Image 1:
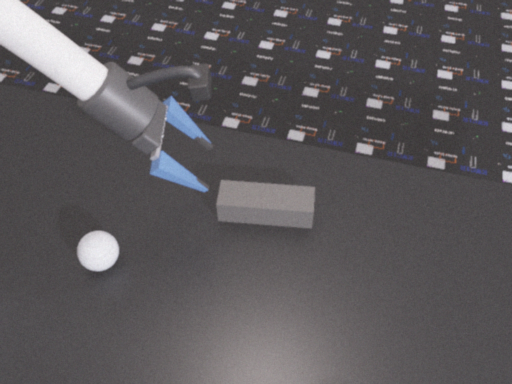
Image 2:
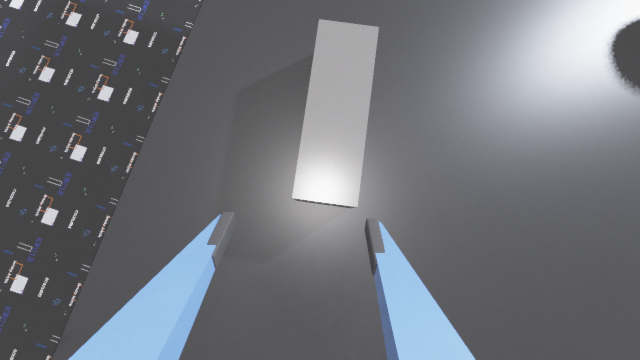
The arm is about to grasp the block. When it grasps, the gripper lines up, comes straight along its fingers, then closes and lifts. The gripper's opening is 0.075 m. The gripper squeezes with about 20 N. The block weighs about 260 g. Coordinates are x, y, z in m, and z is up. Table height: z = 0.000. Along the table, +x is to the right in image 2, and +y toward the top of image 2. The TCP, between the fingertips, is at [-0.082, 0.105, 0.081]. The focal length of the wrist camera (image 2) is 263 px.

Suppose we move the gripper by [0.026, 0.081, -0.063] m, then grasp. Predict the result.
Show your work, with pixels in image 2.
Open fingertips: [292, 121] and [380, 125]
Their height above the table: 0.019 m
Way in: clear.
The fingers overlap it by 0.032 m from their tips.
Width at the pads: 0.049 m
Once gripped, the pads press on it head-on.
Weight: about 260 g
Center of mass: [335, 118]
The pads can hold that.
Answer: It's held firmly, and lifts cleanly.

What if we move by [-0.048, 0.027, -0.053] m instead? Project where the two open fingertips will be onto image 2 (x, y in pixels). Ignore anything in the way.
[197, 182] and [292, 186]

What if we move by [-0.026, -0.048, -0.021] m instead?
[202, 294] and [320, 299]

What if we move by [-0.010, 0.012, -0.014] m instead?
[226, 198] and [344, 203]

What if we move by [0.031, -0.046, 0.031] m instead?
[279, 323] and [449, 331]

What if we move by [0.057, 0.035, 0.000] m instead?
[333, 159] and [459, 165]

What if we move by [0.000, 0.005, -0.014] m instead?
[243, 209] and [361, 215]

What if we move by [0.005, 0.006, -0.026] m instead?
[254, 208] and [365, 213]

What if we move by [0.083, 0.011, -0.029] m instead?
[368, 201] and [475, 206]
